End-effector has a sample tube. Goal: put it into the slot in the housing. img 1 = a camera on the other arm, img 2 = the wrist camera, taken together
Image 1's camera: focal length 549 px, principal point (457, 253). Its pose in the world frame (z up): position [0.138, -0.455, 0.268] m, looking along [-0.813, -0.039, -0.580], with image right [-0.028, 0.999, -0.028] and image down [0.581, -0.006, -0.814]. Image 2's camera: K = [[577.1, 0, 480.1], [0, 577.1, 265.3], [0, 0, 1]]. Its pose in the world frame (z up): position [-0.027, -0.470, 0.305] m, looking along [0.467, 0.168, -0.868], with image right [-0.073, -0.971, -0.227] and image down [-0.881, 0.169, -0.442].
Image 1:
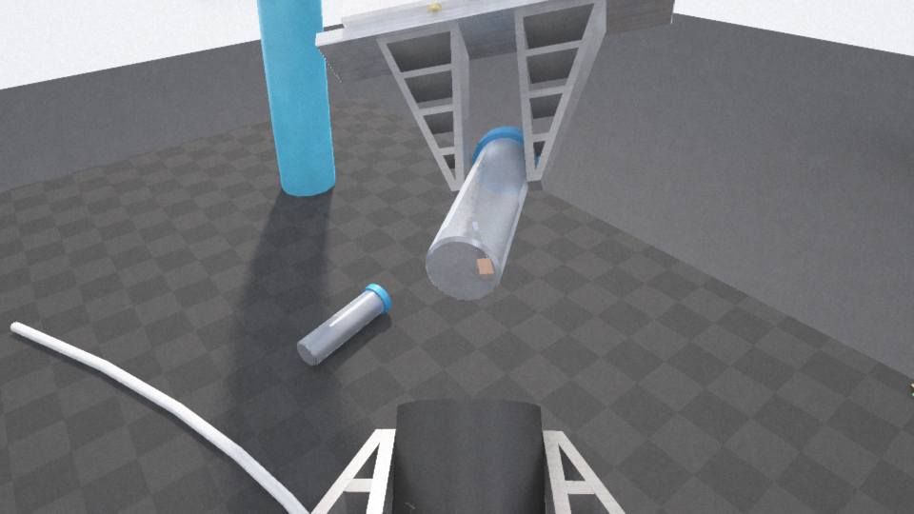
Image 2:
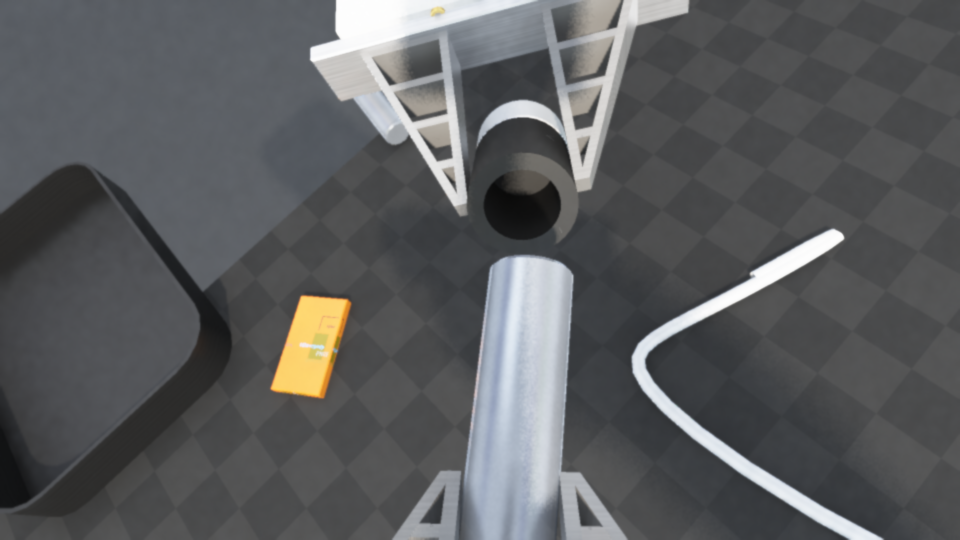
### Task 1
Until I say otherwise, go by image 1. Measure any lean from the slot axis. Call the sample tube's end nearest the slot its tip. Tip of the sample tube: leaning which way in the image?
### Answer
Left
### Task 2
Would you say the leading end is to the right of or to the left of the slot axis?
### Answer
Left
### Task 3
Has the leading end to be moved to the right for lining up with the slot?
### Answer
Yes
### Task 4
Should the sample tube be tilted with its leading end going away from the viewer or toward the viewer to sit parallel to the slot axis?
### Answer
Away
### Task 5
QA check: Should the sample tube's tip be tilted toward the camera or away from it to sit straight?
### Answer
The tip should be tilted 34° away from the camera.
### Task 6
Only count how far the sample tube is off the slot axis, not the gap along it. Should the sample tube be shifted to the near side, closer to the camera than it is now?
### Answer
Yes
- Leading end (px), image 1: (461, 271)
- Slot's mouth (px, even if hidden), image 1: (468, 408)
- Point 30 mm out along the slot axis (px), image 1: (469, 277)
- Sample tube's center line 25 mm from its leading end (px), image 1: (482, 221)
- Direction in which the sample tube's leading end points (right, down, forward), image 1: [-0.24, 0.53, -0.81]
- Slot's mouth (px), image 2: (522, 206)
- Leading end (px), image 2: (531, 270)
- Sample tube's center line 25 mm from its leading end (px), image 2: (521, 378)
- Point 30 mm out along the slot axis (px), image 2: (522, 261)
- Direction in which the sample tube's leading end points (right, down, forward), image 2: [0.12, -0.92, 0.38]
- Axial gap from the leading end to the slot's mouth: 32.1 mm
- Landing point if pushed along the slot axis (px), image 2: (529, 209)
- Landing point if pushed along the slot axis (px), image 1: (460, 409)
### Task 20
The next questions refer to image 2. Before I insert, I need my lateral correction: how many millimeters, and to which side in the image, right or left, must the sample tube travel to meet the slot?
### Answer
2.0 mm, left
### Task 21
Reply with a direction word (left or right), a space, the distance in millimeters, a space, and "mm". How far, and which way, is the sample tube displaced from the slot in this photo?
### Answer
right 2.0 mm
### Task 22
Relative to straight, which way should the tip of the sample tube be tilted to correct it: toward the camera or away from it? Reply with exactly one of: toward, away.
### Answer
away
